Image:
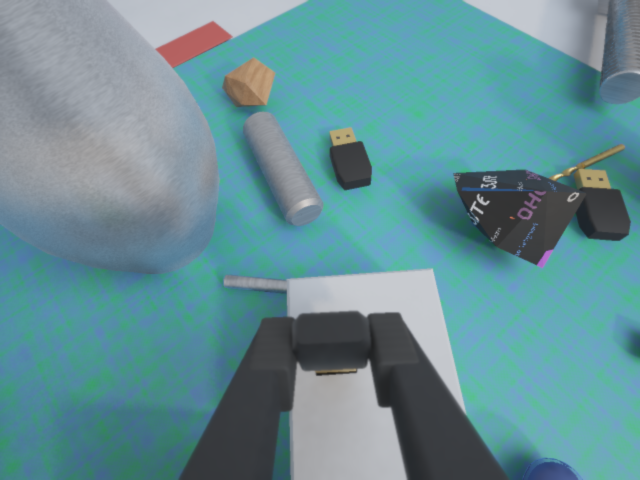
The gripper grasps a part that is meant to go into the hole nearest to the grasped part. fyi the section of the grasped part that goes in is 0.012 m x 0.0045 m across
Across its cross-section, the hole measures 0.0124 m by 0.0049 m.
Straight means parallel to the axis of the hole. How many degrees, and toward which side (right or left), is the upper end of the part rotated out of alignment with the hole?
2° to the left

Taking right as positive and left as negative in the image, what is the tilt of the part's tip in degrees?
2°

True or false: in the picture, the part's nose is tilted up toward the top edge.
False

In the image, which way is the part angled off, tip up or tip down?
Tip down
